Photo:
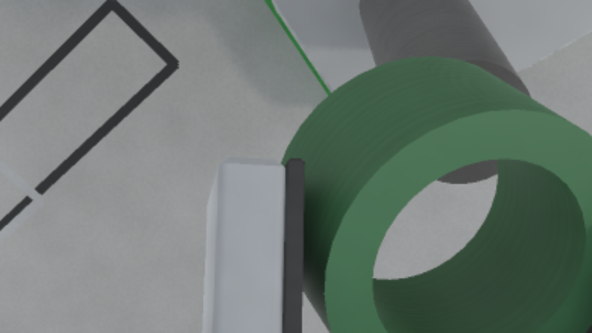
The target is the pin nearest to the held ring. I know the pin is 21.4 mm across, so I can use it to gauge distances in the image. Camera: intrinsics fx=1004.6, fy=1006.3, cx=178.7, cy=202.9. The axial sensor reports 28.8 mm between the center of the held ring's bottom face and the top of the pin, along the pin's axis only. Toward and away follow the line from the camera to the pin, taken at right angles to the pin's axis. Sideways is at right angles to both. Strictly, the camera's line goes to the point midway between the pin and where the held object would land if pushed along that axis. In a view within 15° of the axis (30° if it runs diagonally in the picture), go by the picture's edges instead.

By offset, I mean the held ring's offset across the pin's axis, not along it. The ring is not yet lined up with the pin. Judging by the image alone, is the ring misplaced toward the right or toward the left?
Toward the left
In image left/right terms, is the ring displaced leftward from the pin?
Yes
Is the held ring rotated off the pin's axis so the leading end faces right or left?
Left
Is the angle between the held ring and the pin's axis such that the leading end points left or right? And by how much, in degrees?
Left, 15 deg
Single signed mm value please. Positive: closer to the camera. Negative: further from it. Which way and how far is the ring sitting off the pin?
7
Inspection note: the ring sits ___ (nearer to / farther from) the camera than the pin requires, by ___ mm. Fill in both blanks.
Nearer to, 7 mm
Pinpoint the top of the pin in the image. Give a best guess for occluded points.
(465, 123)
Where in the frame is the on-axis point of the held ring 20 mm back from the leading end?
(475, 260)
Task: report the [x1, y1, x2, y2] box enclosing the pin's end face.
[398, 60, 534, 183]
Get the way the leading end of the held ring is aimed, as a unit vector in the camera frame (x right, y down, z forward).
[-0.20, -0.40, 0.89]
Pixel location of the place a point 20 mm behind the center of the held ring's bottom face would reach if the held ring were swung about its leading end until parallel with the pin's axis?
(429, 269)
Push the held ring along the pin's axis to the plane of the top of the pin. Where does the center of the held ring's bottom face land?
(382, 110)
